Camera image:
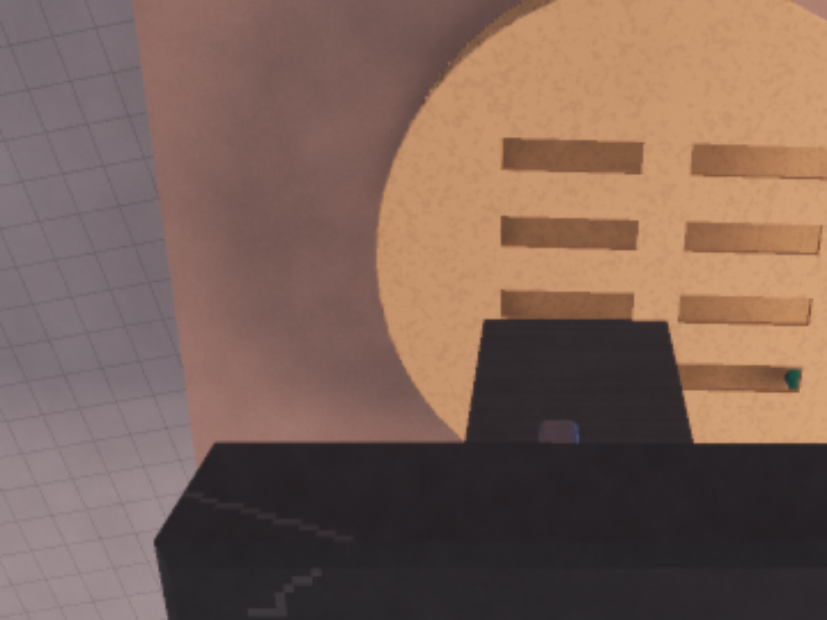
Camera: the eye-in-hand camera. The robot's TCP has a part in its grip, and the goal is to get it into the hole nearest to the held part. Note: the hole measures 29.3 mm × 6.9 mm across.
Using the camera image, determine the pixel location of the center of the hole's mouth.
(569, 233)

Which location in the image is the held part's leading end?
(575, 336)

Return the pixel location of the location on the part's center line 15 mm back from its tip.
(576, 385)

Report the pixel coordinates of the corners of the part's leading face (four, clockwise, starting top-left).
(483, 318), (667, 319), (665, 354), (484, 353)

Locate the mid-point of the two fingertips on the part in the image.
(558, 489)

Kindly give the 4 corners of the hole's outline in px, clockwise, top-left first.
(500, 216), (639, 220), (637, 250), (500, 246)

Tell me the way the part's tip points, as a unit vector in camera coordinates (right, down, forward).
[-0.01, -0.43, 0.90]

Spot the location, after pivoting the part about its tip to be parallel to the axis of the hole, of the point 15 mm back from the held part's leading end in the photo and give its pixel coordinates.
(576, 381)

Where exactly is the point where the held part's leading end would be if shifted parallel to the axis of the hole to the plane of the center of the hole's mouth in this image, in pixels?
(571, 215)

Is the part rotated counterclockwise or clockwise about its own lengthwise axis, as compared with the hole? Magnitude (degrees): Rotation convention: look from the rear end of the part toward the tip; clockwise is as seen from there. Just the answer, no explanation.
1.4° counterclockwise

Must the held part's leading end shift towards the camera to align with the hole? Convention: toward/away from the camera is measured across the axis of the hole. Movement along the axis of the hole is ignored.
no

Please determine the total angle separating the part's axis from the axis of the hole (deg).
2.1
